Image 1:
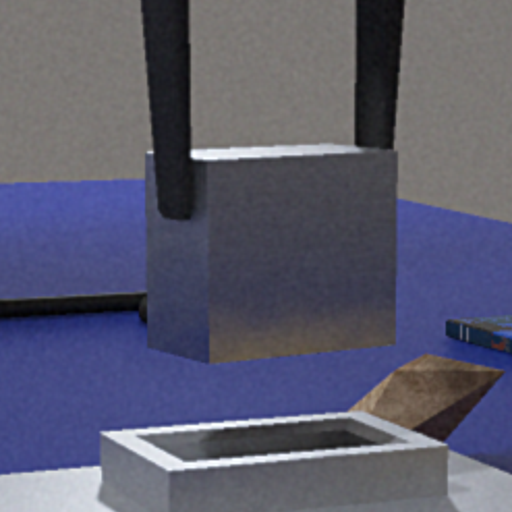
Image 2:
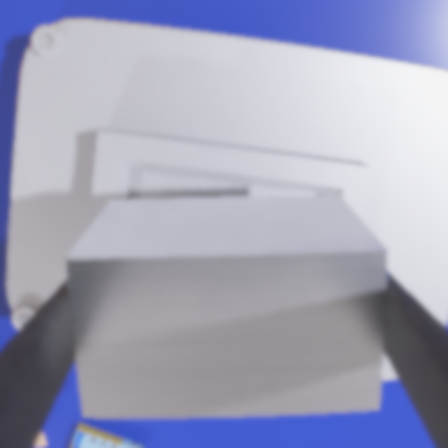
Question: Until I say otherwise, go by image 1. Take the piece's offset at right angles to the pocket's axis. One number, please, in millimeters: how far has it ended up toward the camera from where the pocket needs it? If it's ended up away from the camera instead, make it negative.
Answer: +1.3 mm
